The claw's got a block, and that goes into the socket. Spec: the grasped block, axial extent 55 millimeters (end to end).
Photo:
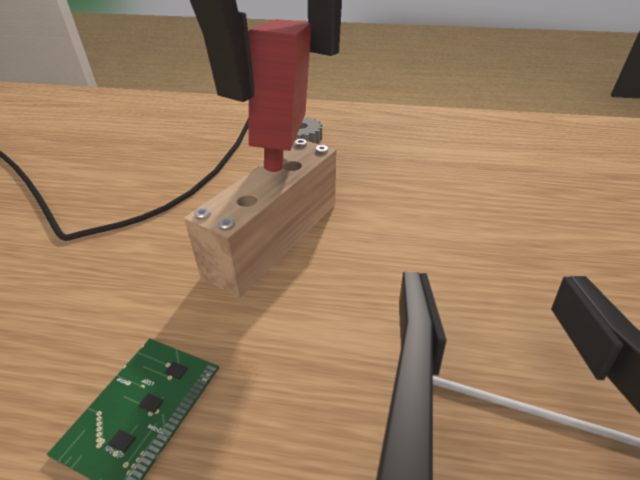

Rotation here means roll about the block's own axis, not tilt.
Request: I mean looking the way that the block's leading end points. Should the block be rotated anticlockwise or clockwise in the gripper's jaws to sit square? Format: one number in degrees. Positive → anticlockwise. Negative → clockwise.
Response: -27
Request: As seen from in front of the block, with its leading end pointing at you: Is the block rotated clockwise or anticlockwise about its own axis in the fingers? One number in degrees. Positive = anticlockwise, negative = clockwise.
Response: -27
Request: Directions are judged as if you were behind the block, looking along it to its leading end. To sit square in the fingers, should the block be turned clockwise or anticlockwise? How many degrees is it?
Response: clockwise, 27°
